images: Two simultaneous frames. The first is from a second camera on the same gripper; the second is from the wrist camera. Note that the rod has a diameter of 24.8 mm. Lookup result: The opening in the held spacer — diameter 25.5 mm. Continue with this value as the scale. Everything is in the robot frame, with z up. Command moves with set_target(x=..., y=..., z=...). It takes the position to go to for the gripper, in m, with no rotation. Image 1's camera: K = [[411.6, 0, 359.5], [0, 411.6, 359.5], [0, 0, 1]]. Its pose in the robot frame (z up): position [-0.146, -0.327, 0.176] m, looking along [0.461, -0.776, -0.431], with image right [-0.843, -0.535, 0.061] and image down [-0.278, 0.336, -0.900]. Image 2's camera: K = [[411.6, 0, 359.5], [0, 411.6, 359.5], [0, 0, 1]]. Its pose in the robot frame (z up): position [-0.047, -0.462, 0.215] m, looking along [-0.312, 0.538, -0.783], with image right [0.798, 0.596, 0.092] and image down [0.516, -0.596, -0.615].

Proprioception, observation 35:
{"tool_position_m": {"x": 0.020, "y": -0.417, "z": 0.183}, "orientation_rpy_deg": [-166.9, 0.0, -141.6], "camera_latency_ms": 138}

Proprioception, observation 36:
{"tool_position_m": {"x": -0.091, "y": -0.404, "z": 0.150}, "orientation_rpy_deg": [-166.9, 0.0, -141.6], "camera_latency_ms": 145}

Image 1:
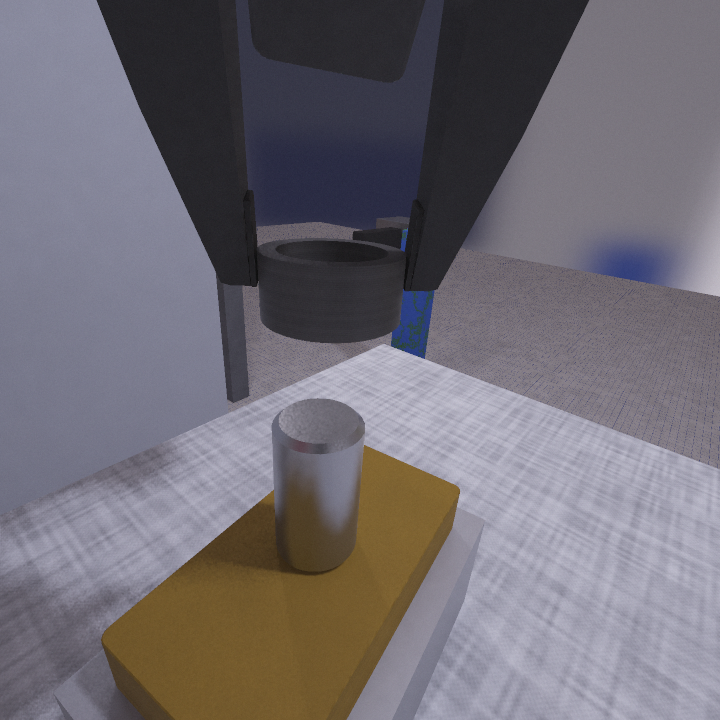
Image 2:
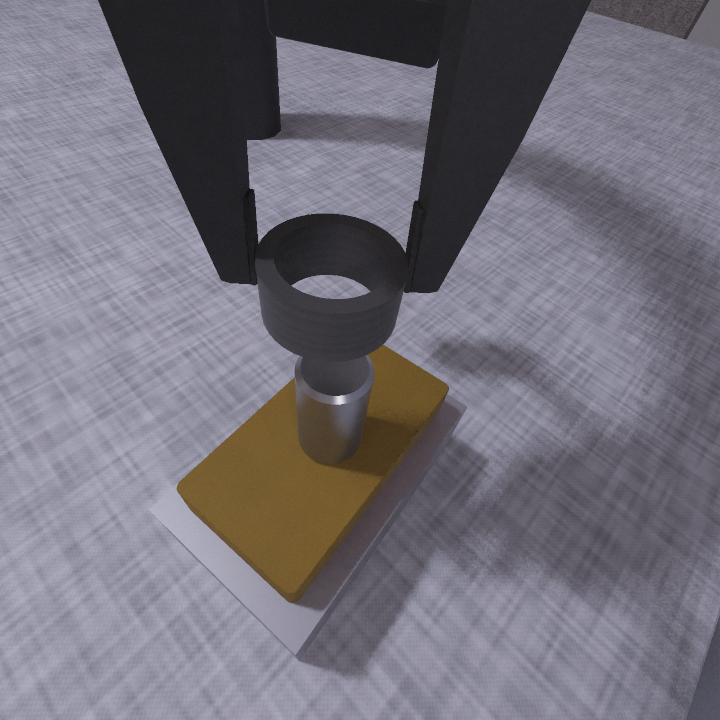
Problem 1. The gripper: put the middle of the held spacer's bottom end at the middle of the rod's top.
set_target(x=-0.091, y=-0.400, z=0.122)
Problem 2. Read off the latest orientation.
[-166.9, 0.0, -141.6]
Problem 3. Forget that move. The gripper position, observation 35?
{"x": 0.020, "y": -0.417, "z": 0.183}
